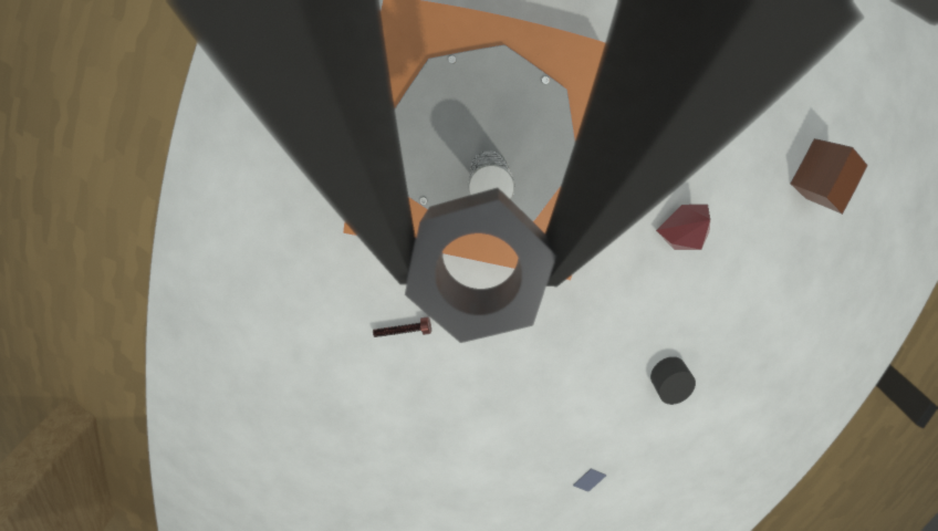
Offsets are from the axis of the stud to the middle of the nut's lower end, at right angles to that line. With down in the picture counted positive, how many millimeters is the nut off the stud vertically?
5.3 mm
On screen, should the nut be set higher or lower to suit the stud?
higher
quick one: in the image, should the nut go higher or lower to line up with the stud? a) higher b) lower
a
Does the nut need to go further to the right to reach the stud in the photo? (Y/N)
Y
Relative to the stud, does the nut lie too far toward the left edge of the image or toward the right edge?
It lies too far toward the left edge.
